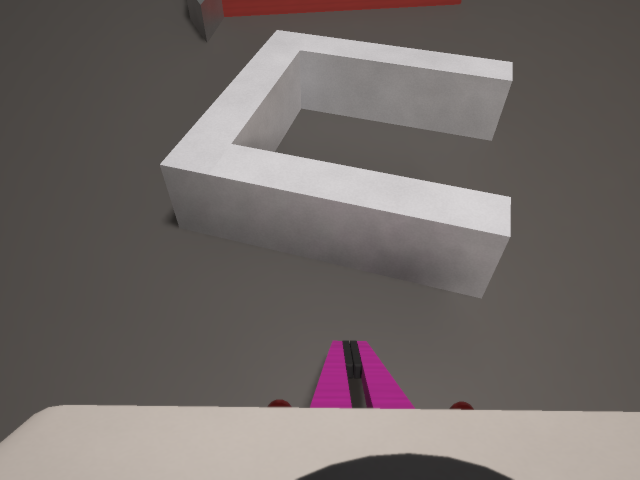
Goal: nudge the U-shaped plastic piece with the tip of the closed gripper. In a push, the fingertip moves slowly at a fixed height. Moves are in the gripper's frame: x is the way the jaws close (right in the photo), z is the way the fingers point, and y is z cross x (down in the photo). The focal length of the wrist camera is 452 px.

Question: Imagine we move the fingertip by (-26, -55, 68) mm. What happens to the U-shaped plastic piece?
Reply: It slides, and turns clockwise by about 10° (seen from above).

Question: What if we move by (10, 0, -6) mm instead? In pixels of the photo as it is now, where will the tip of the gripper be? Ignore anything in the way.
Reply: (383, 353)
